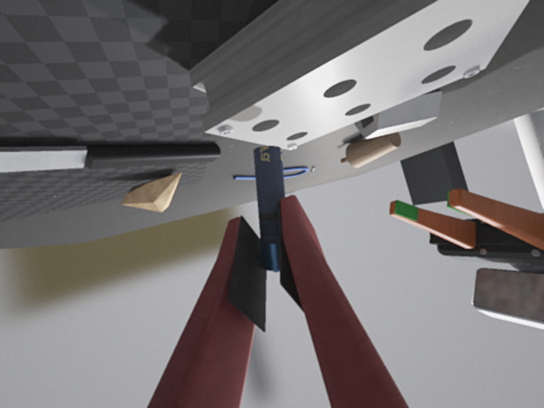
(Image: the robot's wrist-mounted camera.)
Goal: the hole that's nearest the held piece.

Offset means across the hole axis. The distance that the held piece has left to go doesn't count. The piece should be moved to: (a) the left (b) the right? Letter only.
b

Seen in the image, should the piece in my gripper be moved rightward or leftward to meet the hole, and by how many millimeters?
Rightward, 1.6 mm

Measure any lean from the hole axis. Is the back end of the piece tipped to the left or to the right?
left

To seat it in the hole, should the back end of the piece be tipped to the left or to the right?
right

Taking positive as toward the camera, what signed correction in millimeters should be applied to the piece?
-6.9 mm

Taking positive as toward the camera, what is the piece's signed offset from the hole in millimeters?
+6.9 mm
